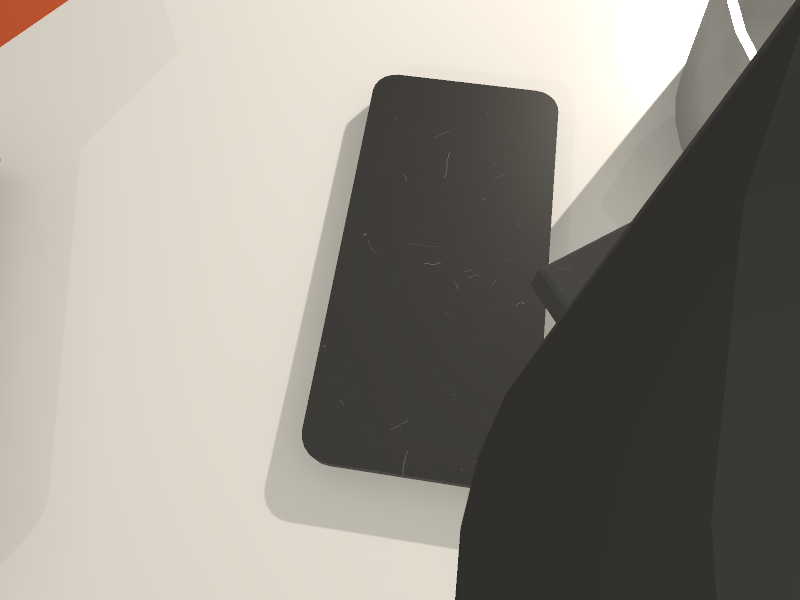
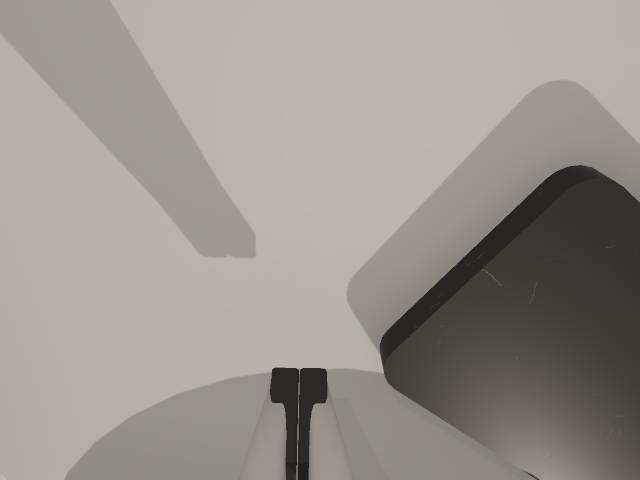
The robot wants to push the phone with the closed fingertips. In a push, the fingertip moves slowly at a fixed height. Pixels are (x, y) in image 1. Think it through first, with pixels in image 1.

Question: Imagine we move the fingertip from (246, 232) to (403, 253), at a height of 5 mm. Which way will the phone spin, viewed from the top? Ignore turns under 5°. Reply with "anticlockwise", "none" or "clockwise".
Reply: Center of mass: (443, 259)
The line of the push goes through the center of mass.
That leaves almost no lever to turn it.
Answer: none
